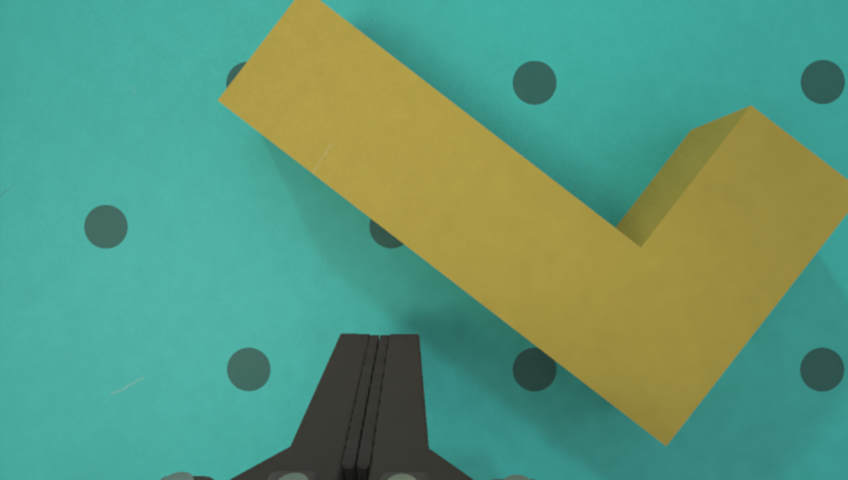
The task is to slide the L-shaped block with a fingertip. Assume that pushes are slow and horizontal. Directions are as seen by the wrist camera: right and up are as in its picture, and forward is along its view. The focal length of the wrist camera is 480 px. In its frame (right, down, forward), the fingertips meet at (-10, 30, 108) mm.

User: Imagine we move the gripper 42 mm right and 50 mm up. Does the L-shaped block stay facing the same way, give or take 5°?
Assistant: No
